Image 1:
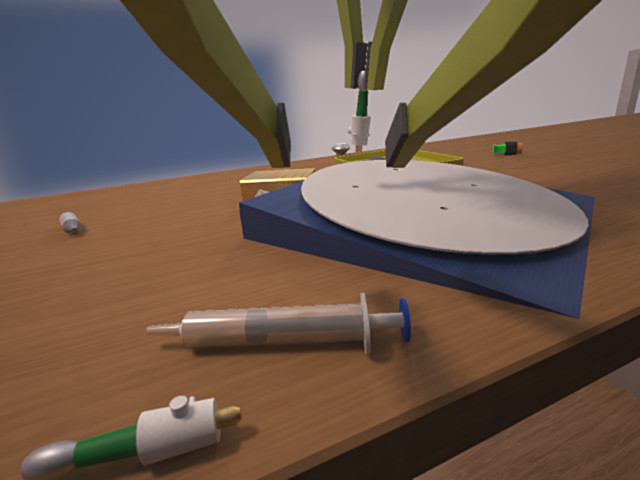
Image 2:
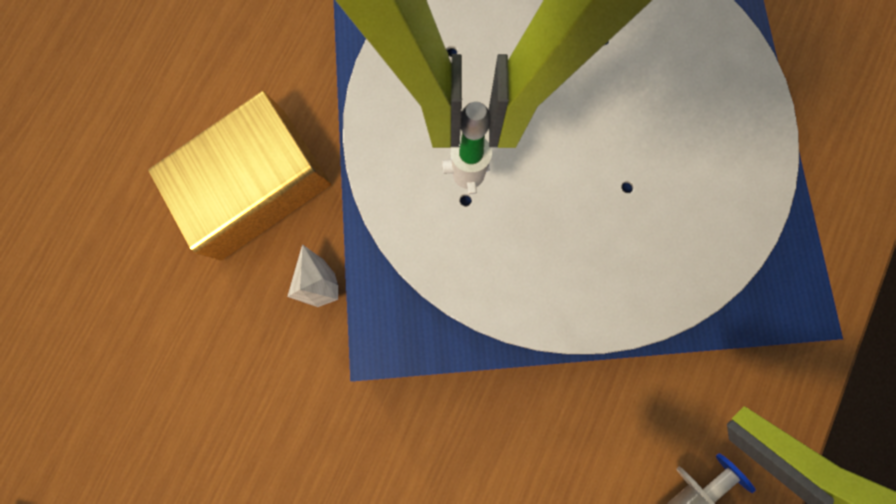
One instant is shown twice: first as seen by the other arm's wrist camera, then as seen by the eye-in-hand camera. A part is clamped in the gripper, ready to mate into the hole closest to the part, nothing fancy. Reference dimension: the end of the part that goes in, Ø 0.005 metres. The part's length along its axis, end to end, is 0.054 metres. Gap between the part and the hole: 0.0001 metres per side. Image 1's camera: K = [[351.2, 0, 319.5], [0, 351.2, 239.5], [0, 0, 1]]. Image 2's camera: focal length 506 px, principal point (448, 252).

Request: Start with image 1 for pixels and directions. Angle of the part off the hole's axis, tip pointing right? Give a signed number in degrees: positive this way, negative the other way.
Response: 0

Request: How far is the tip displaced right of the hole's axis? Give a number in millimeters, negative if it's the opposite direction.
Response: 0

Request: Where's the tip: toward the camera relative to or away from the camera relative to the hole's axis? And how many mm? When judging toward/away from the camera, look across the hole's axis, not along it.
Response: 0 mm
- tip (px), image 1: (358, 153)
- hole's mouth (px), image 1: (355, 186)
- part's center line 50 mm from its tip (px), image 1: (364, 77)
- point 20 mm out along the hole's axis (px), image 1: (357, 159)
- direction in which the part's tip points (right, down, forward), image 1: [-0.03, 0.90, 0.44]
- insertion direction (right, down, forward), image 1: [-0.03, 0.90, 0.44]
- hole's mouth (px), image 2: (465, 200)
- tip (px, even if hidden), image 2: (468, 180)
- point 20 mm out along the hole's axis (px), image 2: (467, 184)
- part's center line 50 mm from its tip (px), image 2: (475, 117)
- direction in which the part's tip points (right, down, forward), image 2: [0.00, 0.20, 0.98]
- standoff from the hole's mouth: 24 mm
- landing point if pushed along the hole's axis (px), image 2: (465, 200)
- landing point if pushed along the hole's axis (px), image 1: (355, 186)
